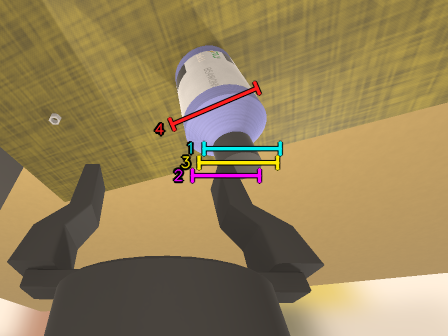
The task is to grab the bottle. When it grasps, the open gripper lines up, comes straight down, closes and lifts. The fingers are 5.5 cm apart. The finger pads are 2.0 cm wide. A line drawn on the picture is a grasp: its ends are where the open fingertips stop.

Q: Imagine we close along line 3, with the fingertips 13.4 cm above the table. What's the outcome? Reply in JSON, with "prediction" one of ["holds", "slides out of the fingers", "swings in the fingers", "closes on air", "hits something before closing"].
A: {"prediction": "holds"}
